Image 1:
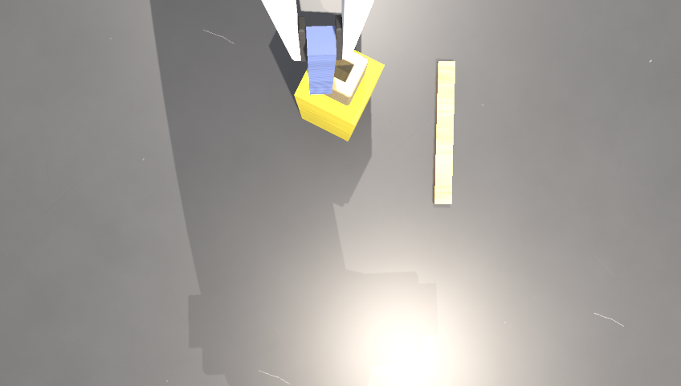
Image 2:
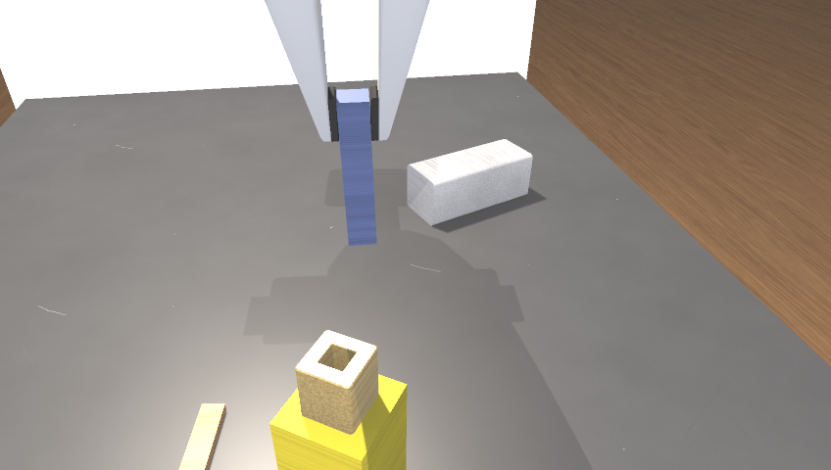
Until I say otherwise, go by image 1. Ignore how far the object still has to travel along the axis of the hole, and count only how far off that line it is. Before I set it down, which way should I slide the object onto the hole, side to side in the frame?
Right
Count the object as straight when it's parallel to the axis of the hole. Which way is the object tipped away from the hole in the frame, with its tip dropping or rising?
dropping
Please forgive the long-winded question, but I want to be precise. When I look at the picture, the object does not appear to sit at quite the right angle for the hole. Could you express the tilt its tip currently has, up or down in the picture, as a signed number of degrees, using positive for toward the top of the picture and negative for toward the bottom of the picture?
-3°
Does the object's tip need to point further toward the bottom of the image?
No
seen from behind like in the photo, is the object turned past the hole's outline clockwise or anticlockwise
anticlockwise
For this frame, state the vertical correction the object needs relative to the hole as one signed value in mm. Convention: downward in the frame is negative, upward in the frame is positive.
+14.1 mm
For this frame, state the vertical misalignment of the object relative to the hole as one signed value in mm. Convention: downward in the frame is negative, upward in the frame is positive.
-14.1 mm
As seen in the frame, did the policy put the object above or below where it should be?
Below
